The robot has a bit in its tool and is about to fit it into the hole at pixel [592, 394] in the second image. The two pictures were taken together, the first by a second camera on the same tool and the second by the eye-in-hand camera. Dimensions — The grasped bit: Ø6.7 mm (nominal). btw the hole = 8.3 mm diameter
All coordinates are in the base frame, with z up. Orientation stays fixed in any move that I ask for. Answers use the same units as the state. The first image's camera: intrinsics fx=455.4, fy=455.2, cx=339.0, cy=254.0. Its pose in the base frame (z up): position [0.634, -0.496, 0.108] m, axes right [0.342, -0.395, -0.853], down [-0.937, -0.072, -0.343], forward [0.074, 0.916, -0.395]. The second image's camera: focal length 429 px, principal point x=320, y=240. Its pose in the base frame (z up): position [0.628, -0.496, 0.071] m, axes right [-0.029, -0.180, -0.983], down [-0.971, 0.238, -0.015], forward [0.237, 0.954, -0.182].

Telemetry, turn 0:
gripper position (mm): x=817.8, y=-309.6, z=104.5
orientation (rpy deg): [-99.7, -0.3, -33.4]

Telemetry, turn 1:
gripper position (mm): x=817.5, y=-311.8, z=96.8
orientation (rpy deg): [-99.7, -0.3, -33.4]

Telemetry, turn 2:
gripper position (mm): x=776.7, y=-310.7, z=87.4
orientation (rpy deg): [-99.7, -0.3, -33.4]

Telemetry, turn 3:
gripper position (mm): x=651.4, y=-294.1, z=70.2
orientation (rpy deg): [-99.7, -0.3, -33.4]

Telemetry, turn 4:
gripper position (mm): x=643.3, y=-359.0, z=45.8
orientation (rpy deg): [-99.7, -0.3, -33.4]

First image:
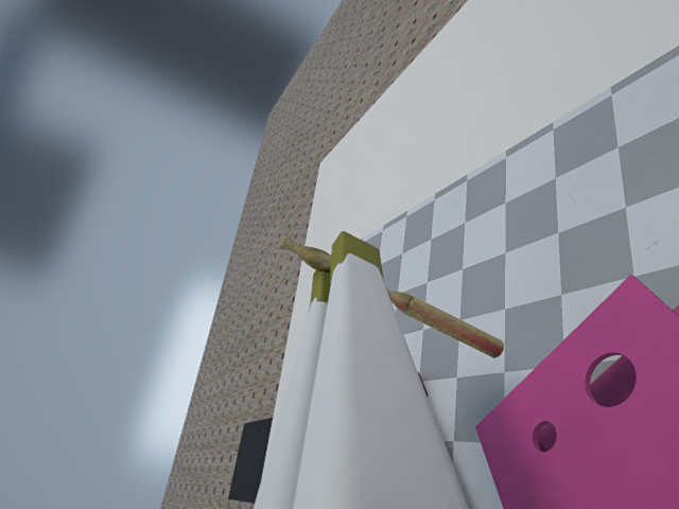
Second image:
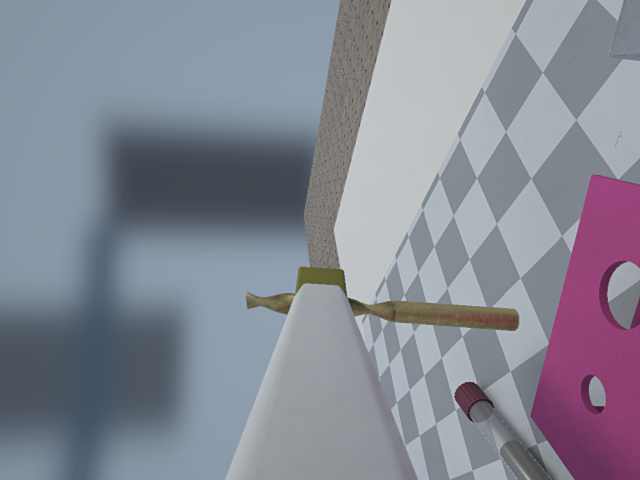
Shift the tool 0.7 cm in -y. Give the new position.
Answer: x=643.3, y=-366.0, z=45.8
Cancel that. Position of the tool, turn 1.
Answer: x=817.5, y=-311.8, z=96.8
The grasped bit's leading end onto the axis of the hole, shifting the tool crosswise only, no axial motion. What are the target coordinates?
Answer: x=625.6, y=-387.8, z=51.3
